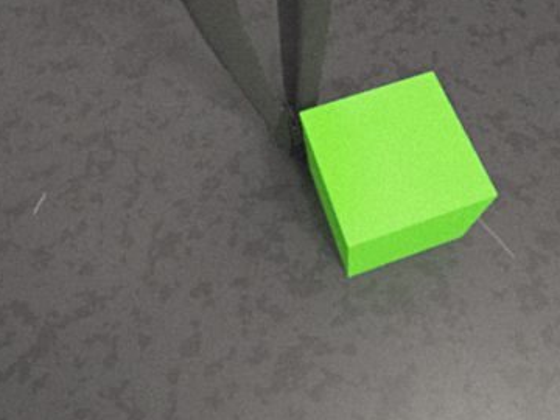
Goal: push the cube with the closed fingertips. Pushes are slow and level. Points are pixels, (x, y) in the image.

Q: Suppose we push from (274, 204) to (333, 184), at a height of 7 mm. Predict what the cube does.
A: It slides, and turns clockwise by about 10° (seen from above).
